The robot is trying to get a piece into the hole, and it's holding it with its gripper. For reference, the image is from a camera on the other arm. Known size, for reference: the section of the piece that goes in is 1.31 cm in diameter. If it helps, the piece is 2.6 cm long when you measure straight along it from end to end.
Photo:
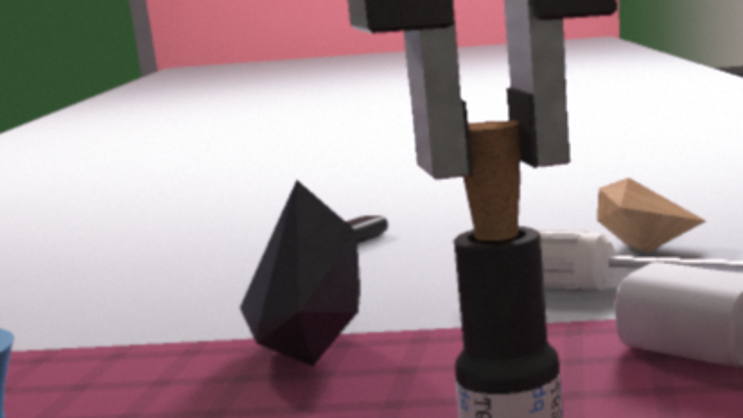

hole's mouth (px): [496, 235]
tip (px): [496, 235]
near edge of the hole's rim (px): [497, 243]
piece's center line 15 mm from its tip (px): [491, 170]
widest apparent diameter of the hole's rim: 60 px
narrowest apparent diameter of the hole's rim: 15 px
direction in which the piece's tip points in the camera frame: [0.06, 0.96, 0.26]
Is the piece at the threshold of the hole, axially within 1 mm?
yes
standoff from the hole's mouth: 0.2 mm
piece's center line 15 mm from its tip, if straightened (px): [491, 171]
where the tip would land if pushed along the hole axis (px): [496, 235]
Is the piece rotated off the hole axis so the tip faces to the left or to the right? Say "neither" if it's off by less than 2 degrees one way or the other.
neither
